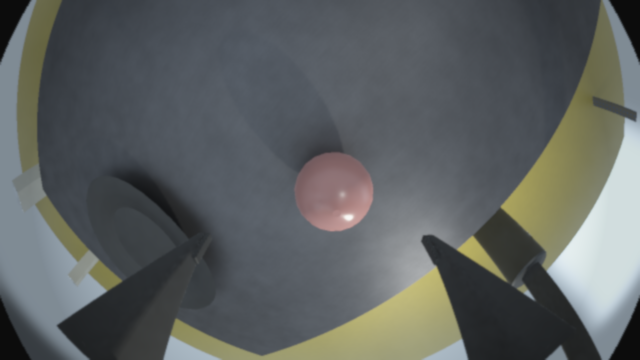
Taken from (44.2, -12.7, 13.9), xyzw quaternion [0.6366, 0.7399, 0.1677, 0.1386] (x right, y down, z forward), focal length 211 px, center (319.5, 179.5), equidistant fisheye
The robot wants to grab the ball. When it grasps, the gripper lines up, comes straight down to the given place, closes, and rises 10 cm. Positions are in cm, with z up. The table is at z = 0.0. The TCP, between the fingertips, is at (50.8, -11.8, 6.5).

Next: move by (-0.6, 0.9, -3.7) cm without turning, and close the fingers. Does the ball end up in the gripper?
Yes

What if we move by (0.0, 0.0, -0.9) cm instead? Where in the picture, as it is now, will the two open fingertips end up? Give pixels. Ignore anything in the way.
(217, 225) and (415, 227)

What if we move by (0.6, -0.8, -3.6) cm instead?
(223, 205) and (386, 208)

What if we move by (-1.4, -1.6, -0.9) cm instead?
(187, 197) and (397, 201)

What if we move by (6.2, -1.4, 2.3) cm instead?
(198, 323) and (366, 336)

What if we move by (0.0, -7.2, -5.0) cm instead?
(159, 176) and (287, 177)

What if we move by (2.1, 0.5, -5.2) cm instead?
(248, 214) and (389, 215)

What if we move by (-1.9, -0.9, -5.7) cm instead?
(232, 158) and (386, 160)
